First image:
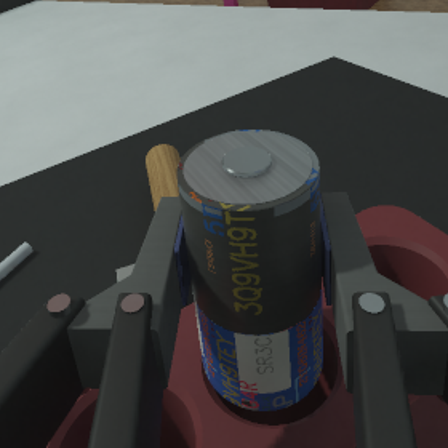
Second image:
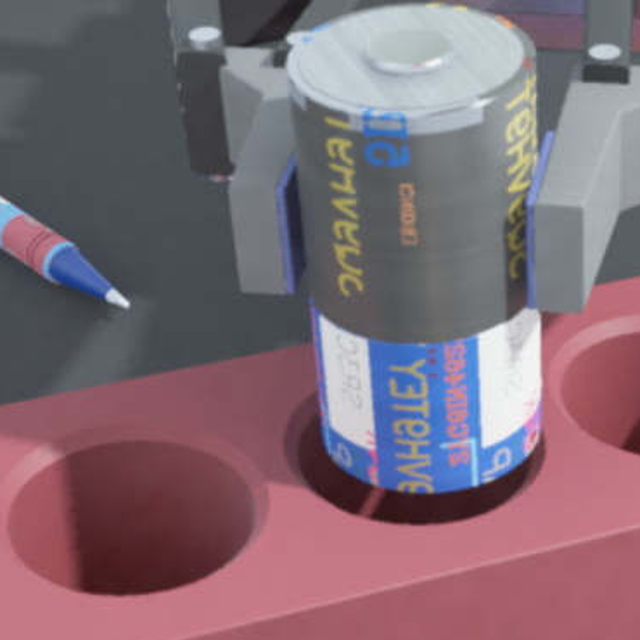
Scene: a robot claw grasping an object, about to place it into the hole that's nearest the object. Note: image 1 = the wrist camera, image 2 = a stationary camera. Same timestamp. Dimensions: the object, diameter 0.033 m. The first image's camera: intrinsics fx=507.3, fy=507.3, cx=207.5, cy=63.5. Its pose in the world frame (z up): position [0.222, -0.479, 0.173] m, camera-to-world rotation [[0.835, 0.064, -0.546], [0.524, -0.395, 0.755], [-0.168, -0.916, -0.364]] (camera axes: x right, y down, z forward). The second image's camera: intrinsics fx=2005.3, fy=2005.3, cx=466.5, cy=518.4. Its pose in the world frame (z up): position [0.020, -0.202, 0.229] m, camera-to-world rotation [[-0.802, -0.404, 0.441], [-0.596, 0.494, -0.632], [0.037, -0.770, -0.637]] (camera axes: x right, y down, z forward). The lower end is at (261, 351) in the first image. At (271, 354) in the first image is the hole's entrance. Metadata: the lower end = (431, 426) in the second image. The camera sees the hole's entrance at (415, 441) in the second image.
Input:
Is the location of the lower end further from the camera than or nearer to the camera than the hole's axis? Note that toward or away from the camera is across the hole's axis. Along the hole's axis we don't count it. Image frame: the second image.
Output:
Further
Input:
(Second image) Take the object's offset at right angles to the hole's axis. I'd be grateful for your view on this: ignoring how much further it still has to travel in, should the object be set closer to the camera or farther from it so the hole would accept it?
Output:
closer
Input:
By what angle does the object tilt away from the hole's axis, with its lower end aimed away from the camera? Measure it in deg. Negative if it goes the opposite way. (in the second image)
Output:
-0.5
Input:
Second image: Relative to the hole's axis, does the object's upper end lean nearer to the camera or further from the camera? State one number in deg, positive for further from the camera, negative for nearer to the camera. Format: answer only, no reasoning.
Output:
0.5
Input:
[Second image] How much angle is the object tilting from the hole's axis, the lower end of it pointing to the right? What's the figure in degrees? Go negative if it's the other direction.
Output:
4.1
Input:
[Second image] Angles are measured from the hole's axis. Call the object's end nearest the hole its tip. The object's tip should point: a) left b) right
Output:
a
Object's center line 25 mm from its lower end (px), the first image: (256, 282)
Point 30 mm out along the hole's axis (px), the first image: (257, 271)
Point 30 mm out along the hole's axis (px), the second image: (419, 274)
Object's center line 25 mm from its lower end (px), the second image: (423, 286)
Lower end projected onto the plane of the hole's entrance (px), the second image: (431, 439)
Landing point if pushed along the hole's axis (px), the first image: (263, 358)
